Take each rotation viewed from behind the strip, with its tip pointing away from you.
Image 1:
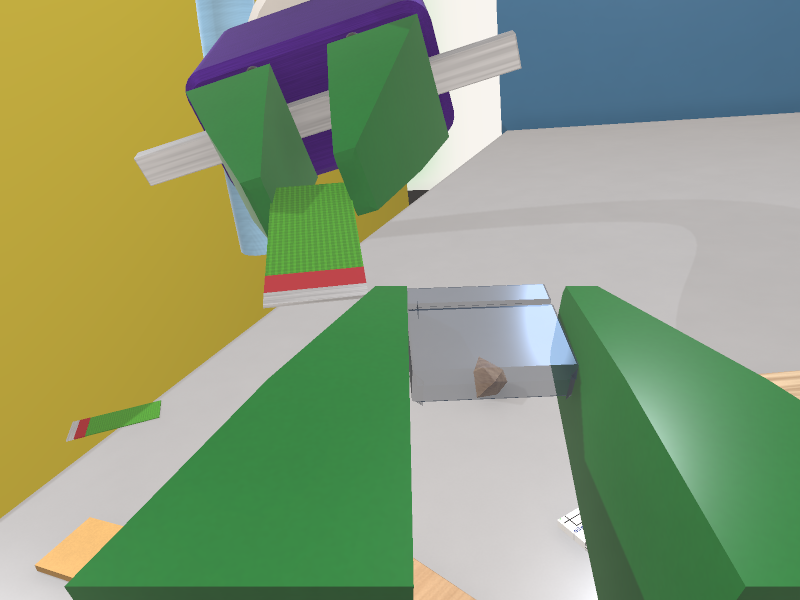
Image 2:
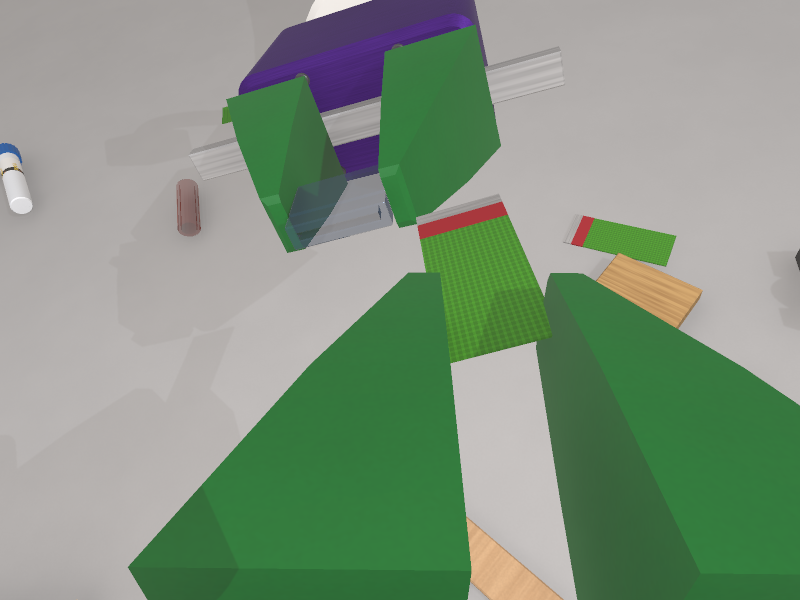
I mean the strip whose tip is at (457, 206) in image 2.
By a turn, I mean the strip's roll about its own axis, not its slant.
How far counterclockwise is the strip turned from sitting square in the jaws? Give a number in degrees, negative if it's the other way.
15.8
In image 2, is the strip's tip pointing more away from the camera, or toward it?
away
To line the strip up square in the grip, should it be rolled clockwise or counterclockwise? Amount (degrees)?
clockwise, 15.8°
